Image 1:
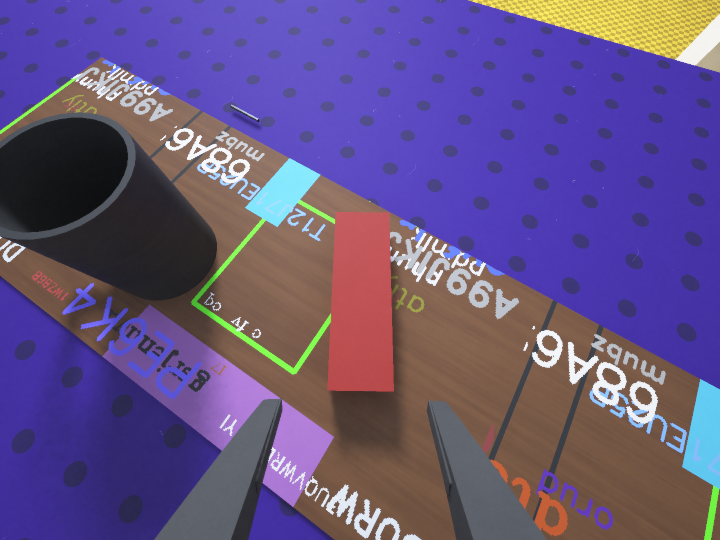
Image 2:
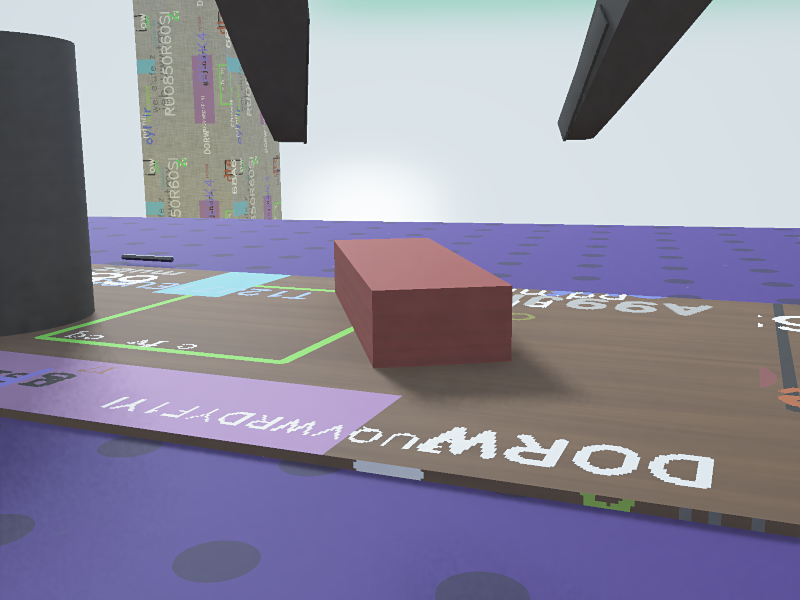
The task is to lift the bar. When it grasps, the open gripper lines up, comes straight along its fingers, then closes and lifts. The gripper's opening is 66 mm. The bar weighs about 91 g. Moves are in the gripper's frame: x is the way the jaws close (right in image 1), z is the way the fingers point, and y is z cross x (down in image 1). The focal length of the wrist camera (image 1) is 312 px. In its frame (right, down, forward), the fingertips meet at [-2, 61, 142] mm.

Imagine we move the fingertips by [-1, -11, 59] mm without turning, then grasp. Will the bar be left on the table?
Yes

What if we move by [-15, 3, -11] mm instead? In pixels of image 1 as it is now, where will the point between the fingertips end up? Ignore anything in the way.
[319, 429]
